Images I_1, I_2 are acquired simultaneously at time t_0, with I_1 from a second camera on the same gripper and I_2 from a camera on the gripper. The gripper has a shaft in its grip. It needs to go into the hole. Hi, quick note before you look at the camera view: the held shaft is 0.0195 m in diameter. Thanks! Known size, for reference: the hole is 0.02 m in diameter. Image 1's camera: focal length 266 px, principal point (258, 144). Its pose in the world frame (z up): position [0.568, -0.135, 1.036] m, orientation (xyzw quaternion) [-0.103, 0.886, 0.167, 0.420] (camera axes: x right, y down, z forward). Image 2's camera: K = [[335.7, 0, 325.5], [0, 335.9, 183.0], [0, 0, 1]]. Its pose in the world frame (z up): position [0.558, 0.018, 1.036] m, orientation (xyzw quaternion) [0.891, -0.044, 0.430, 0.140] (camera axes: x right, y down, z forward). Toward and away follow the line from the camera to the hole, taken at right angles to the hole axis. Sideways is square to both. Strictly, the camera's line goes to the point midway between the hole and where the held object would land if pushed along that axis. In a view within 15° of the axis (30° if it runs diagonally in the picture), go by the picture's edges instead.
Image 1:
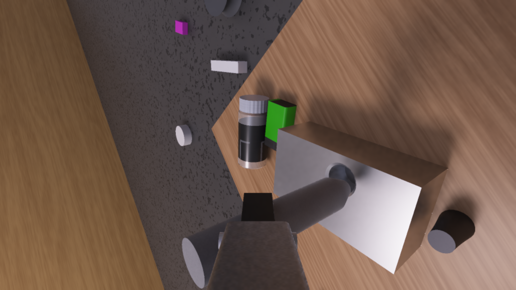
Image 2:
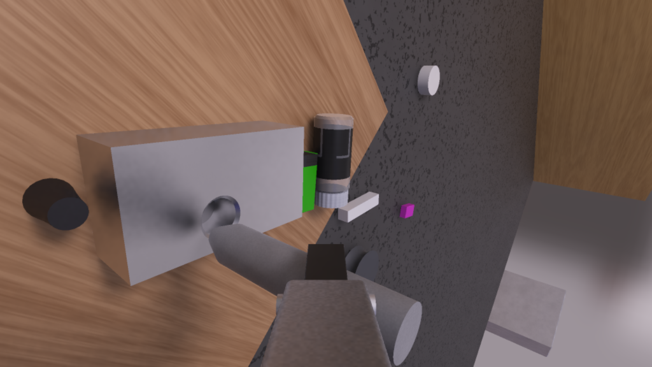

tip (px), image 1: (343, 187)
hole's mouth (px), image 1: (339, 180)
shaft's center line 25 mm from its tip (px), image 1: (315, 201)
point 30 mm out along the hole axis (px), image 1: (309, 195)
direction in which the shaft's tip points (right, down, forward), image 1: [0.79, -0.20, 0.58]
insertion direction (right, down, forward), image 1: [0.78, -0.21, 0.59]
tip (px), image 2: (217, 236)
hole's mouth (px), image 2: (221, 218)
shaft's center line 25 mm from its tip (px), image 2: (253, 254)
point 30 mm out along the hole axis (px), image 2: (260, 235)
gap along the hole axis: 11 mm
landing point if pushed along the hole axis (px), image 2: (204, 229)
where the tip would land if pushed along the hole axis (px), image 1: (354, 182)
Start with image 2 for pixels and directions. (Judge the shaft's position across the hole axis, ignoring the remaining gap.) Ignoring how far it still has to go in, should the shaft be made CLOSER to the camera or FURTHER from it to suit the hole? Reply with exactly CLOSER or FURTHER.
FURTHER
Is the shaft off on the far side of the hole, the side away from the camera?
No
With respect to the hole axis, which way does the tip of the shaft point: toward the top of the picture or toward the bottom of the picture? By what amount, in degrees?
0°
